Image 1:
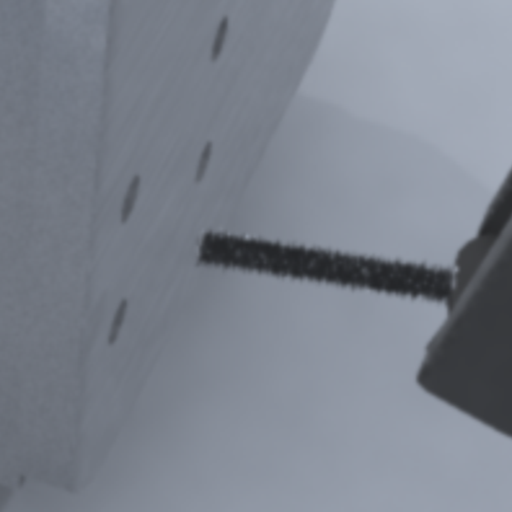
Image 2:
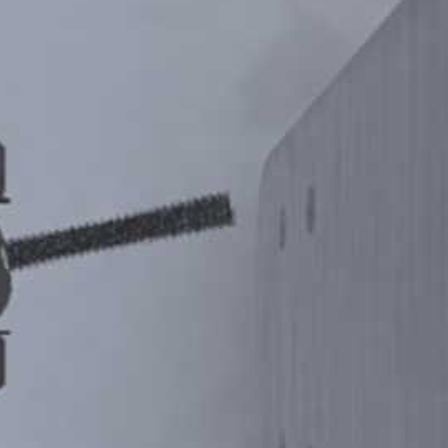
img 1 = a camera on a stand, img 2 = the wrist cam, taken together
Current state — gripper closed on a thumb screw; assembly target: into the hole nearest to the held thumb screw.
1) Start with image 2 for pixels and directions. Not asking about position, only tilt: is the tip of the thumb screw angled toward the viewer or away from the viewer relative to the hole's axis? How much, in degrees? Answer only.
away, 2 deg
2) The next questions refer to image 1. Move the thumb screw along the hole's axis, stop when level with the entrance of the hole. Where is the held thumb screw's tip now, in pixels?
(125, 224)
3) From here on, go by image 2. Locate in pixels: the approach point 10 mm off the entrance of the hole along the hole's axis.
(225, 211)
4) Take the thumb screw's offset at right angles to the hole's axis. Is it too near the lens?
No
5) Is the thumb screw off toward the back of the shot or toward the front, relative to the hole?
Toward the back
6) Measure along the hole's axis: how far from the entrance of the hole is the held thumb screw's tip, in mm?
8.8 mm
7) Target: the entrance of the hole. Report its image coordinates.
(310, 210)
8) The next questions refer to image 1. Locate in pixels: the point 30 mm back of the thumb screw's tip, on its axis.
(459, 287)
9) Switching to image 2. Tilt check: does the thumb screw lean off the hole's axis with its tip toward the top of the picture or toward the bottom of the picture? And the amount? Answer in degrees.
up, 11 deg
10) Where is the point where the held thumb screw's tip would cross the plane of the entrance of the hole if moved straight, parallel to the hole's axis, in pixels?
(305, 206)
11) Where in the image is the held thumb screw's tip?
(232, 207)
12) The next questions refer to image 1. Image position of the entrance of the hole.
(130, 199)
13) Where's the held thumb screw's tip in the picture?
(197, 246)
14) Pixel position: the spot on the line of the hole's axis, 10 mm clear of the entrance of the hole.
(212, 224)
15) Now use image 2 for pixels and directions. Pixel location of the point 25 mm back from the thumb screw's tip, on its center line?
(37, 249)
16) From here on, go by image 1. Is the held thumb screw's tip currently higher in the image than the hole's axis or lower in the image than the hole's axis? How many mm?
lower, 2.8 mm
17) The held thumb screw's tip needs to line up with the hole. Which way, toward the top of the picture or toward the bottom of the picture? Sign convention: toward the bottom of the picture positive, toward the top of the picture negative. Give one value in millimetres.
-2.8
